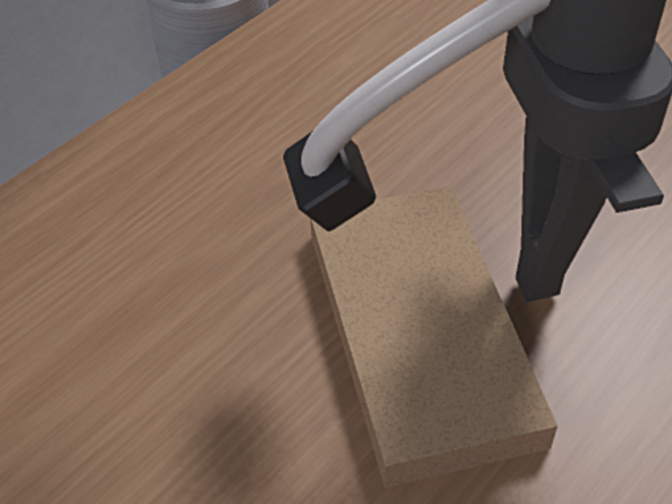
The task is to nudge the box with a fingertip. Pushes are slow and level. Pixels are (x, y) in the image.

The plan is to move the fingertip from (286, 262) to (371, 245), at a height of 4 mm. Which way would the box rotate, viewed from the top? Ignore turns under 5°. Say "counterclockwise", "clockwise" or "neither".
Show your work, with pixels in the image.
In the image, it goes mostly right.
The center of mass is at (421, 321). Projected to the push's height, it's at (420, 329).
The push's line passes above the center of mass.
Pushing right, above the center of mass, turns it clockwise.
Answer: clockwise
